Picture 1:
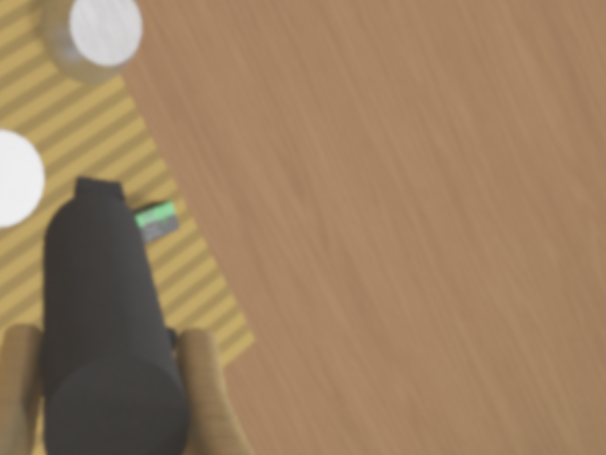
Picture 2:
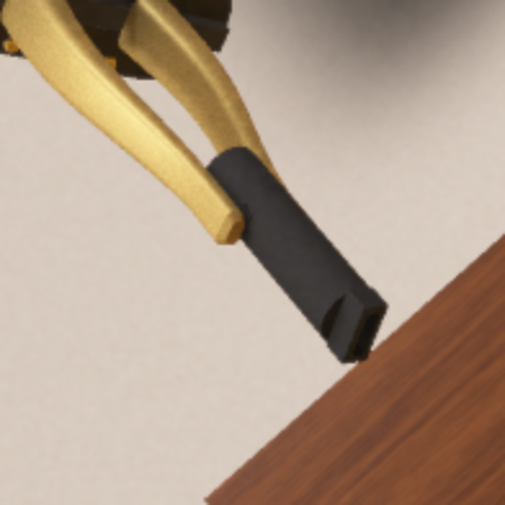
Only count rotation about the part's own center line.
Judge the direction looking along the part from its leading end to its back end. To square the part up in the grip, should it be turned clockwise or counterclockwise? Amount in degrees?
Clockwise, 9 deg
